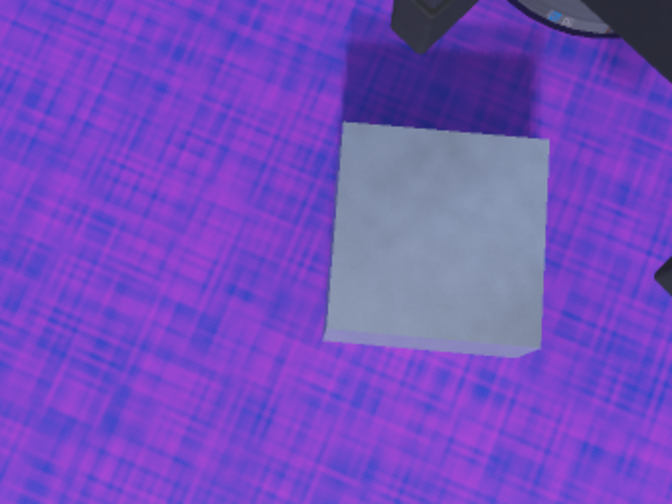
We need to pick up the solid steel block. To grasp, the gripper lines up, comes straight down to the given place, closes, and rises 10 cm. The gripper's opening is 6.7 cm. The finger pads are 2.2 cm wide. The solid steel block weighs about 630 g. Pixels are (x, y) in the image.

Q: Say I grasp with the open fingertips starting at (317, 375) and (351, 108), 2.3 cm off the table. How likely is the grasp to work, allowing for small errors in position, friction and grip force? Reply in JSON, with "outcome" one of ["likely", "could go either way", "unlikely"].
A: {"outcome": "likely"}
